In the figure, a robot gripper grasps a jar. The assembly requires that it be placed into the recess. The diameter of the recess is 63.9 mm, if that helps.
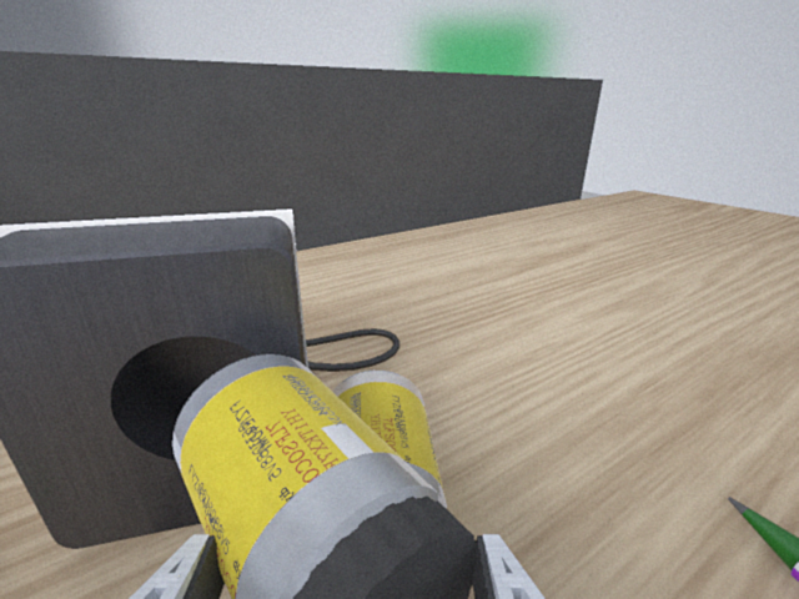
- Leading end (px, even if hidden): (251, 418)
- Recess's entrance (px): (199, 403)
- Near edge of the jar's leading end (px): (260, 357)
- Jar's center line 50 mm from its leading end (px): (314, 508)
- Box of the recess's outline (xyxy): [110, 336, 279, 461]
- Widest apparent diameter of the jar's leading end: 147 px
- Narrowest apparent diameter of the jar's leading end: 102 px
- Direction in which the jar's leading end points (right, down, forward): [-0.62, -0.32, 0.71]
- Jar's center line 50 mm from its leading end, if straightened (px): (239, 539)
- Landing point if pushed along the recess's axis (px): (254, 390)

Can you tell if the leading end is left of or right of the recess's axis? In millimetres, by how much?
Right, 20.3 mm

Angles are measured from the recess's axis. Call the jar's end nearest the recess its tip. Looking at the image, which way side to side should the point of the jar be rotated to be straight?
Right

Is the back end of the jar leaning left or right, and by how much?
Right, 23°

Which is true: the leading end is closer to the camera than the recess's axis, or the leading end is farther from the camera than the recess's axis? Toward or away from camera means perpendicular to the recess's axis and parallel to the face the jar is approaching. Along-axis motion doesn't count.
Closer

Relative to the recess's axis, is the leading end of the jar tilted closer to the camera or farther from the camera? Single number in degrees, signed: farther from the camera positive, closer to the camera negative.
8

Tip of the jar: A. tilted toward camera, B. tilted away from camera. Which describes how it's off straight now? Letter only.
B
